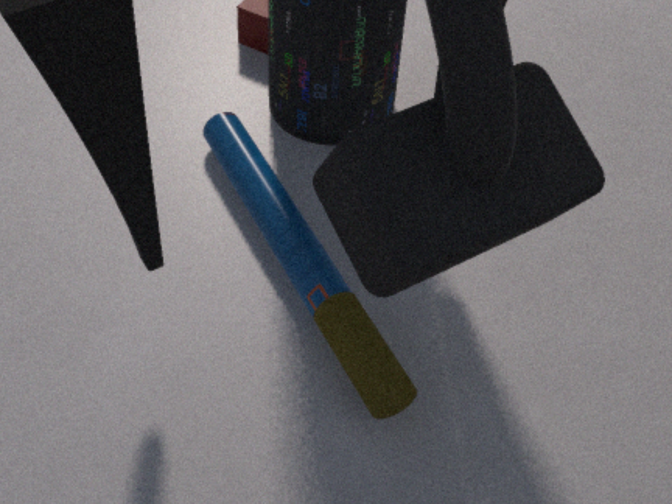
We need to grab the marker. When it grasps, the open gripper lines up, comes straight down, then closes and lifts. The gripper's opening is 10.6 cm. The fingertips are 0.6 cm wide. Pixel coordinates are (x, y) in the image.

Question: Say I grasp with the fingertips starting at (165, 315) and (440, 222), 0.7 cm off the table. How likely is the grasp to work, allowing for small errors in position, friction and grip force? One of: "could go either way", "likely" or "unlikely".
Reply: likely
